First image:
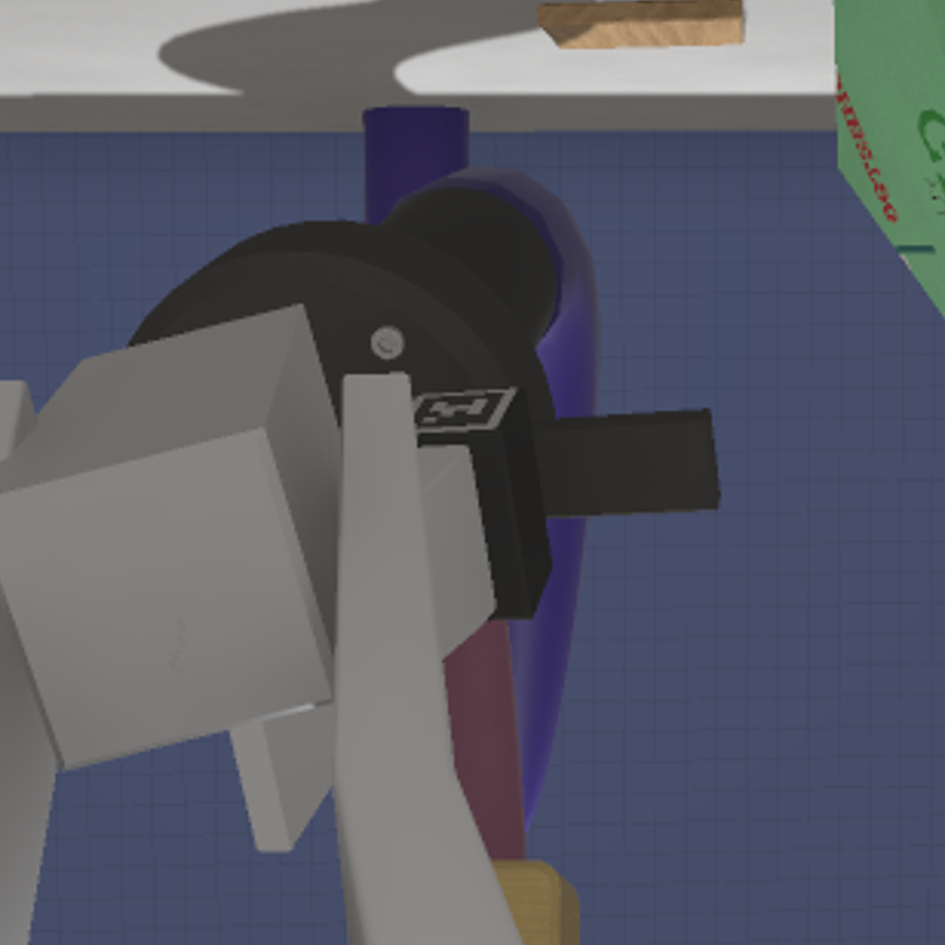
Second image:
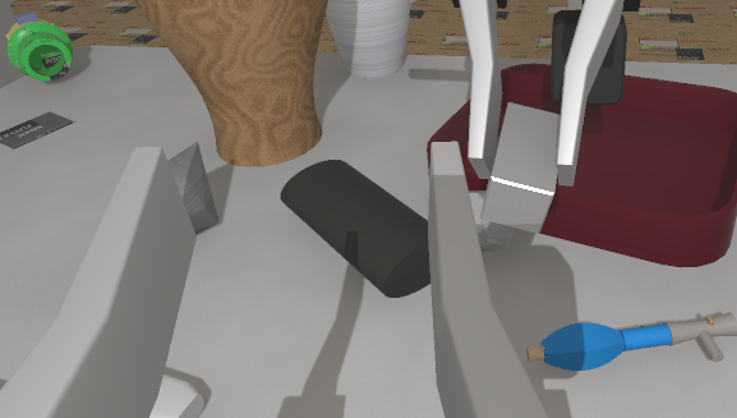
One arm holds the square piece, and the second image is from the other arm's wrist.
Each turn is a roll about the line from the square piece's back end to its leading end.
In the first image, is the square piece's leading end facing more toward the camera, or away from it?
Away
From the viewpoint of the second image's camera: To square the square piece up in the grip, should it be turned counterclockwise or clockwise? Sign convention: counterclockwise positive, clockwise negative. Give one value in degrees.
14
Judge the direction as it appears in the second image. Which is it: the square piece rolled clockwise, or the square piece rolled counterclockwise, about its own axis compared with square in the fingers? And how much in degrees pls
14° clockwise
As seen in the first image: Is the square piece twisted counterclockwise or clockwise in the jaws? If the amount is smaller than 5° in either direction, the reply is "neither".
Counterclockwise
